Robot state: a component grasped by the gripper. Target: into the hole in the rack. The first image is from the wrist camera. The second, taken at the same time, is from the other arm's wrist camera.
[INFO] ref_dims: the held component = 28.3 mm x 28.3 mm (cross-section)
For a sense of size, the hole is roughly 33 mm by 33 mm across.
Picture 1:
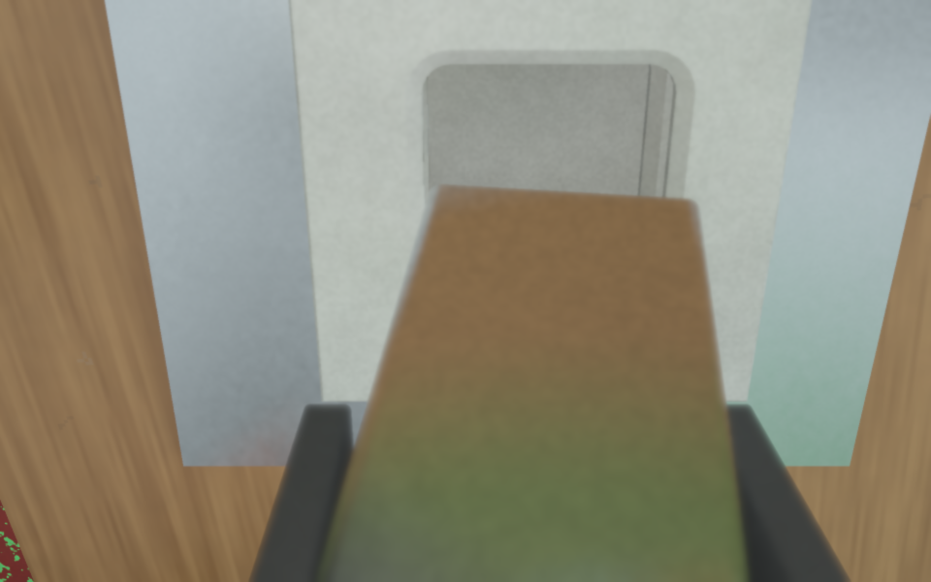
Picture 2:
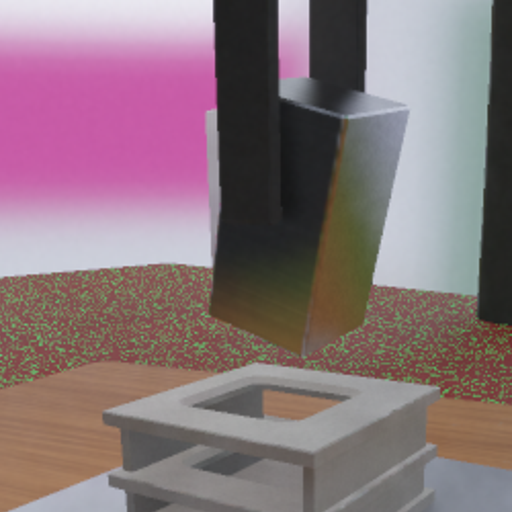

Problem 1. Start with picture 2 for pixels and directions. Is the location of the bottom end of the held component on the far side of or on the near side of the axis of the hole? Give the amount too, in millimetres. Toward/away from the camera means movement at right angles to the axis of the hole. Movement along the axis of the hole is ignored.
3.4 mm to the near side
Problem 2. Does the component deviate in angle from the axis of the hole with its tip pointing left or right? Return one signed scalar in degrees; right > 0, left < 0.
-8.9
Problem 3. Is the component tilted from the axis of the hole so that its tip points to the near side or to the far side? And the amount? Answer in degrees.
15.5° to the far side
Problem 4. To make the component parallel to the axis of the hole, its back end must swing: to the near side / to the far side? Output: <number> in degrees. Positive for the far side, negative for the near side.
15.5
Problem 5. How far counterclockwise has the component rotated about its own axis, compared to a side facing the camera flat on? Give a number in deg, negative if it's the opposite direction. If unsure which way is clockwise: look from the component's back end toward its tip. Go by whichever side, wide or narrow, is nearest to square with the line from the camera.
-30.7
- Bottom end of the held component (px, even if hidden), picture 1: (555, 291)
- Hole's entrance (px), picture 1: (546, 192)
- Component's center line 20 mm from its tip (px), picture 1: (545, 424)
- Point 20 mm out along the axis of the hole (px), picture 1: (561, 247)
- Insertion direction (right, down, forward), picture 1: [0.00, -0.41, 0.91]
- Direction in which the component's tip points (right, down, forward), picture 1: [0.13, -0.65, 0.75]
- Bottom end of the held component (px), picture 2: (287, 320)
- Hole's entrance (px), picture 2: (271, 396)
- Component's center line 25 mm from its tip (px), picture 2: (303, 220)
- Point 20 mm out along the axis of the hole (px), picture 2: (269, 318)
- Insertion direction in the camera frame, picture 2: [0.01, 0.95, 0.32]
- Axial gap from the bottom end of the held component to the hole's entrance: 20.0 mm
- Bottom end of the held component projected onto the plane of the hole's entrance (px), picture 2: (288, 399)
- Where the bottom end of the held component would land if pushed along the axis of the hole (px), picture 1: (541, 230)
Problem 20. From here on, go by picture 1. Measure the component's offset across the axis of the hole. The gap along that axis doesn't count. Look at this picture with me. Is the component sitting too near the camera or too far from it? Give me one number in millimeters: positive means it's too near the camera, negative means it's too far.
-5.2 mm
